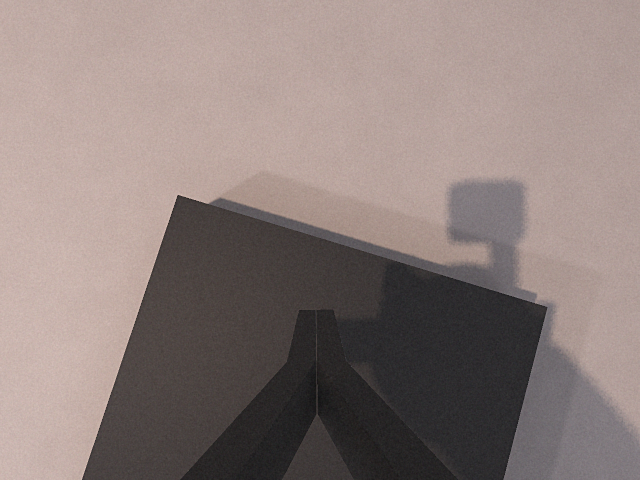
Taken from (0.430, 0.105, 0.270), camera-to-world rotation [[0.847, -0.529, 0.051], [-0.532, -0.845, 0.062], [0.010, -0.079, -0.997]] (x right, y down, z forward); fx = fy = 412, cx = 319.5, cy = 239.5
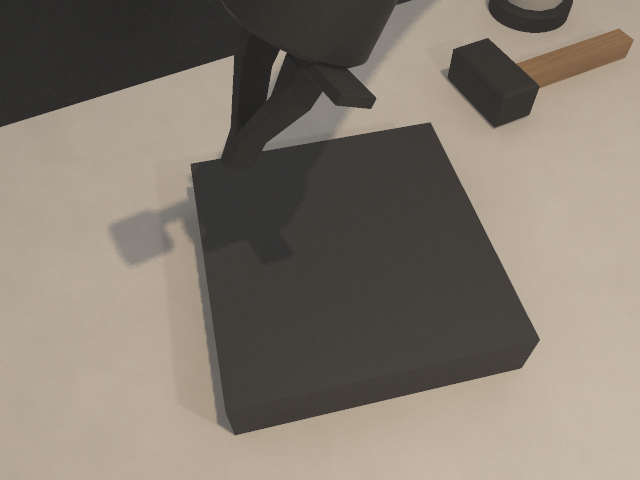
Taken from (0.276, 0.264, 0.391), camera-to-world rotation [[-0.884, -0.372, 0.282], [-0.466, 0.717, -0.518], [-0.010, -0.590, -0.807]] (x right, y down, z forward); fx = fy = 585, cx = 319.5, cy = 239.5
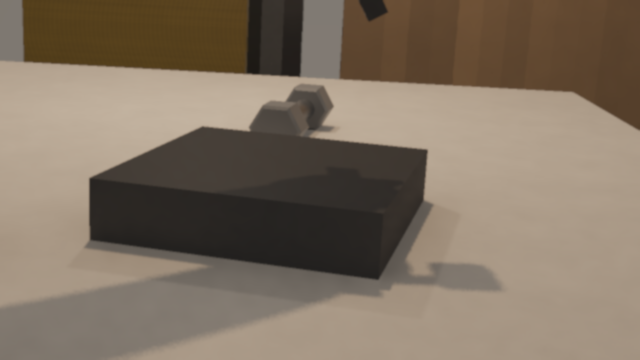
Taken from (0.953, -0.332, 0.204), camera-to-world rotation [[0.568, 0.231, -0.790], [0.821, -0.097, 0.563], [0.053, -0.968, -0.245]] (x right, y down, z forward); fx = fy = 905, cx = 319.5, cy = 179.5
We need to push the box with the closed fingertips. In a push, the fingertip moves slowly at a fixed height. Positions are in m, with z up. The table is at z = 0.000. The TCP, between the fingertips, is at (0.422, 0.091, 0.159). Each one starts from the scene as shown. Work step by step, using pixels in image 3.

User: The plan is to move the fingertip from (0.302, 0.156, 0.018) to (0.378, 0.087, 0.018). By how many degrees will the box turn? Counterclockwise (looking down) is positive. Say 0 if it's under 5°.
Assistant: Center of mass: (275, 190)
Path: (342, 160) to (329, 188)
Looking along the push, its line passes 0.038 m left of the center of mass.
Pushing on the left turns it clockwise.
Answer: -8

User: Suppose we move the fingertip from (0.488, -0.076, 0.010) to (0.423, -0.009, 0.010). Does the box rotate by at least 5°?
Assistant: Center of mass: (275, 190)
Path: (216, 269) to (256, 227)
Looking along the push, its line passes 0.001 m right of the center of mass.
That leaves almost no lever to turn it.
Answer: No
